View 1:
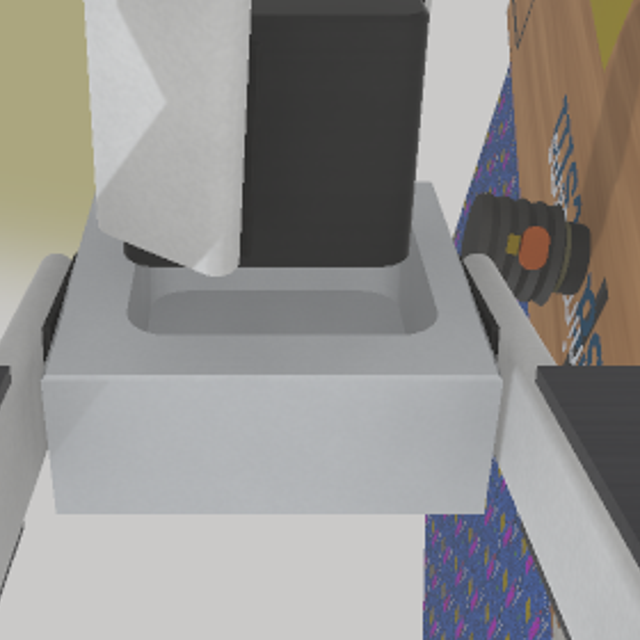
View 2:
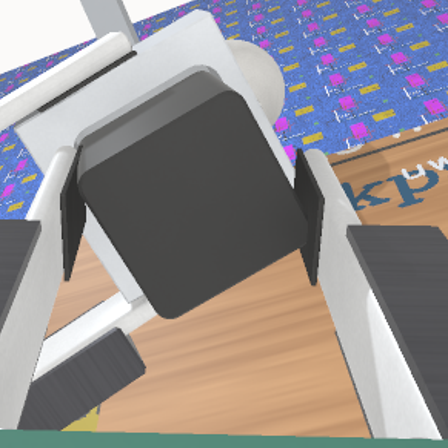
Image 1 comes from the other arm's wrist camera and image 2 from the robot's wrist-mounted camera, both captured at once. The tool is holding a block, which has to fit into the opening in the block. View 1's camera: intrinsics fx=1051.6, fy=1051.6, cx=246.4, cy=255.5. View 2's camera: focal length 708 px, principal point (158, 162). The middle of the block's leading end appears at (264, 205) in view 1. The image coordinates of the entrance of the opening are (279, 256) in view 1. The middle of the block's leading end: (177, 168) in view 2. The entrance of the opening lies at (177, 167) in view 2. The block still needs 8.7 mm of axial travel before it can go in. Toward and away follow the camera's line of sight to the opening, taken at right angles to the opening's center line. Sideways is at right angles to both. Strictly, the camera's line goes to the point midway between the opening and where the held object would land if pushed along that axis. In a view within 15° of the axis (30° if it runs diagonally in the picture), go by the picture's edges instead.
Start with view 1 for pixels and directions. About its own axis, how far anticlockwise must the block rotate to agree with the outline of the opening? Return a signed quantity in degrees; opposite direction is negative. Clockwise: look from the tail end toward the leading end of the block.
0
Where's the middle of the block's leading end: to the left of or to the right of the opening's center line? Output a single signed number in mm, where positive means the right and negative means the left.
-2
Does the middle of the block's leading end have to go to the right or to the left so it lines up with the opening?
Right
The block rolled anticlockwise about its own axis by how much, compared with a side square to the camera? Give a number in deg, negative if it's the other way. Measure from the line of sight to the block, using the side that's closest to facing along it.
1
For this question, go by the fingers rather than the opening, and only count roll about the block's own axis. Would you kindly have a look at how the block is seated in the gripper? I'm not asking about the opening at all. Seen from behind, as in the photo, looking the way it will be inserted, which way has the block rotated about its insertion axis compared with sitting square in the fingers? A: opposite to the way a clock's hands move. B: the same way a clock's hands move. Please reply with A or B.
A
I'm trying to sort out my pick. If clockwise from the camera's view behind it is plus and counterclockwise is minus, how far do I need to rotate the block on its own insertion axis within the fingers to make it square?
30°
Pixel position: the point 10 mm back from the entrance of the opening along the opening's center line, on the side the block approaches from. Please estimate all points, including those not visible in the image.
(280, 197)
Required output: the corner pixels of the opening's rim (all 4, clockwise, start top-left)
(148, 194), (402, 194), (444, 335), (122, 335)
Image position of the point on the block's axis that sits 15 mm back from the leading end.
(265, 109)
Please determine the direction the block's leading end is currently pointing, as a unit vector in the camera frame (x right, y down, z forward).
[0.00, 0.87, 0.49]
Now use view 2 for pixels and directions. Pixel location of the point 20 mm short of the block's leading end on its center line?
(189, 191)
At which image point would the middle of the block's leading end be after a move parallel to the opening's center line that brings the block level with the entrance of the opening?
(173, 160)
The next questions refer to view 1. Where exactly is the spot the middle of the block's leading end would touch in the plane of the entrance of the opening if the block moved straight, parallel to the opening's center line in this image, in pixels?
(264, 256)
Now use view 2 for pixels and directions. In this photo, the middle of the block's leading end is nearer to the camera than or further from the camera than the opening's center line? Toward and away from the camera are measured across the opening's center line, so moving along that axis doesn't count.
Nearer
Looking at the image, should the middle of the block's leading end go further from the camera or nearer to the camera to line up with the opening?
Further
